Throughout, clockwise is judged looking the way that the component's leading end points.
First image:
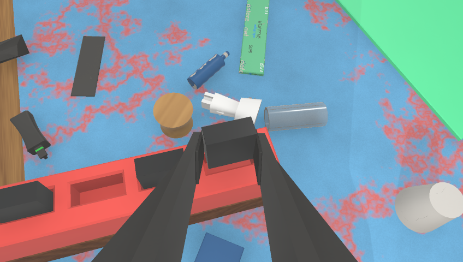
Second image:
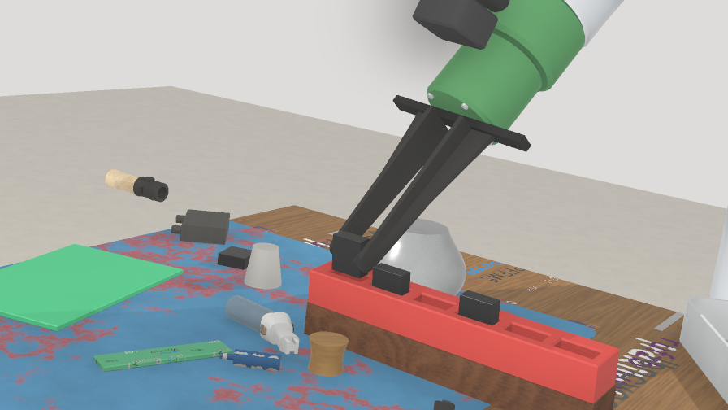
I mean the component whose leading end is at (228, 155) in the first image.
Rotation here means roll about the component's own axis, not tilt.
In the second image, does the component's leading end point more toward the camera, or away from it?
Away

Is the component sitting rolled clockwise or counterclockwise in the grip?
Counterclockwise

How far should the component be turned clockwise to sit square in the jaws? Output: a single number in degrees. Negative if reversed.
15.6
